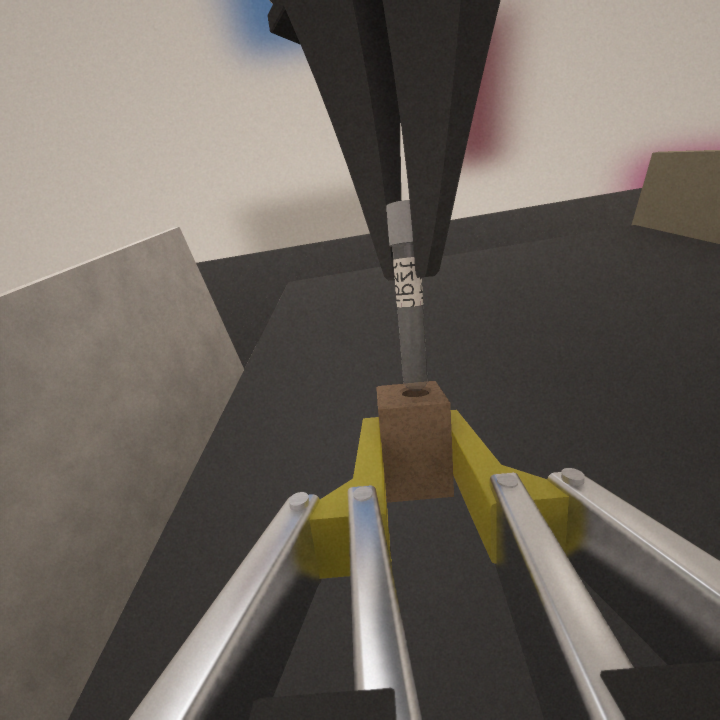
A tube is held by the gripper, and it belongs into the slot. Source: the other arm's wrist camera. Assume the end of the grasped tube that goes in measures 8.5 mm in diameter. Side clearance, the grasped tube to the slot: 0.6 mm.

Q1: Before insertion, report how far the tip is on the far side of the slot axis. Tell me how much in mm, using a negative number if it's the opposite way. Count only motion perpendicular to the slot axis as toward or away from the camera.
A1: -2.4
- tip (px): (416, 390)
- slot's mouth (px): (415, 391)
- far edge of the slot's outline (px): (414, 386)
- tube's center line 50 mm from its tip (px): (405, 239)
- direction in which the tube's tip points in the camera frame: [0.10, 0.97, 0.24]
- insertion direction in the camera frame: [0.10, 0.97, 0.23]
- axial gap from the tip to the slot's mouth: 1.1 mm
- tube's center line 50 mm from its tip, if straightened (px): (405, 239)
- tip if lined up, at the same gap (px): (415, 388)
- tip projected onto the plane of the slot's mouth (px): (416, 393)
